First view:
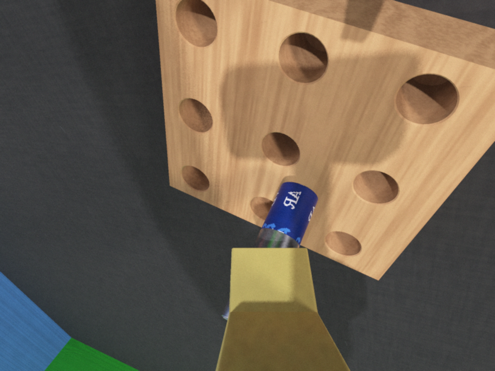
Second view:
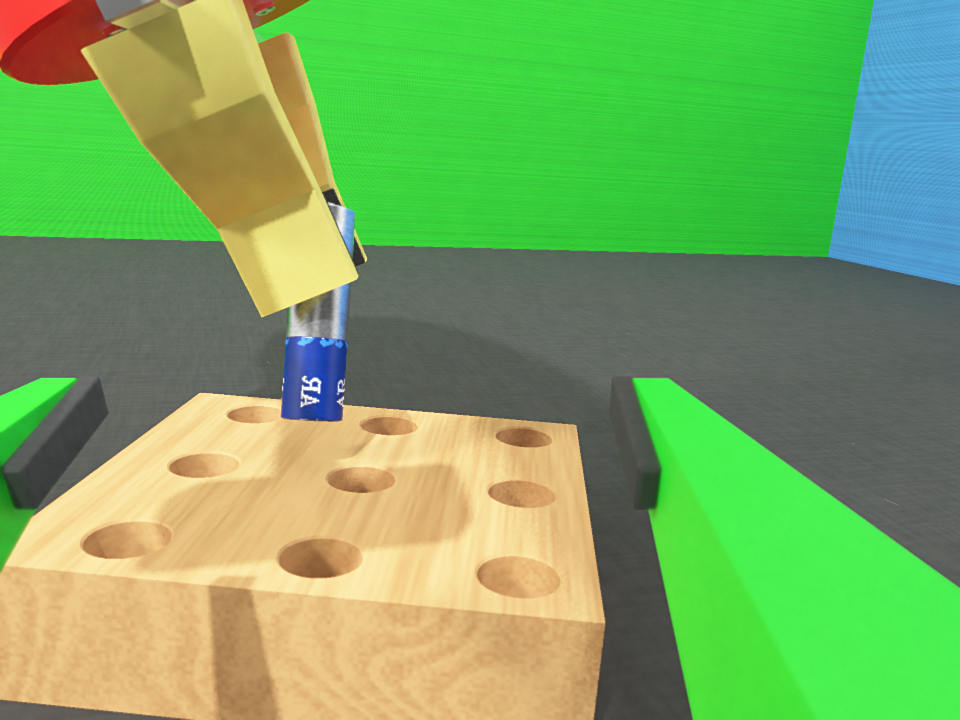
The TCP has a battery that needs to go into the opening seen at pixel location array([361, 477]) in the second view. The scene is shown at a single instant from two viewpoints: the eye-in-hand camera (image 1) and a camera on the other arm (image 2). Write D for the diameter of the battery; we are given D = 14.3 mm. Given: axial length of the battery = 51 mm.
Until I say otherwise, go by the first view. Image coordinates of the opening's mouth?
[279, 150]
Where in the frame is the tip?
[299, 192]
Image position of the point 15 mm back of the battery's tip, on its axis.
[284, 228]
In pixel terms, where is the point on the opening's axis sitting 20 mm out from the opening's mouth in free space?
[258, 184]
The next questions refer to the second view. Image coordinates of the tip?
[311, 420]
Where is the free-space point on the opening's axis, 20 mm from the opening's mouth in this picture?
[364, 395]
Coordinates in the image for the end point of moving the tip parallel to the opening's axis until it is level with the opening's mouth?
[310, 464]
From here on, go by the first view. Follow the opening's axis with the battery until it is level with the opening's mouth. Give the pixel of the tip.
[309, 173]
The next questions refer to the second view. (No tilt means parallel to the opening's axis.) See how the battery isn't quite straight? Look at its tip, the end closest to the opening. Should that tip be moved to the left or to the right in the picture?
Right
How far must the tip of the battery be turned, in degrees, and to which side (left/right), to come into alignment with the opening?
2 degrees, right
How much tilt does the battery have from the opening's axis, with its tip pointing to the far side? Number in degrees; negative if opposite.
-18
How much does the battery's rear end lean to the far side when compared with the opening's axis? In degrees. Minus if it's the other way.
+18
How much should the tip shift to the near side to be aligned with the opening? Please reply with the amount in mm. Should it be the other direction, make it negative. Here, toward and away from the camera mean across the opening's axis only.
+8.1
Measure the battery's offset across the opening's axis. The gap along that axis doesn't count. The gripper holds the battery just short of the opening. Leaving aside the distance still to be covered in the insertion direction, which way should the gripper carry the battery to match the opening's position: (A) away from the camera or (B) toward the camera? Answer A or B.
B
